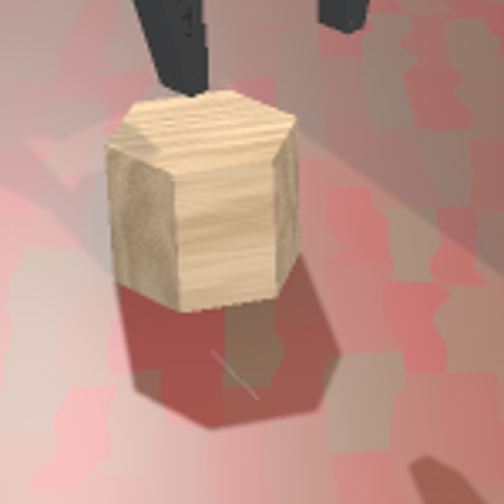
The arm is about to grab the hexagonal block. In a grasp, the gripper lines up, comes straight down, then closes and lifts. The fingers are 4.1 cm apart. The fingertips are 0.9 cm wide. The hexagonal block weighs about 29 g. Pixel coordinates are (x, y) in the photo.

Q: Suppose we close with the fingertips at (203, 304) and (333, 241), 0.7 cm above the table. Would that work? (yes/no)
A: no
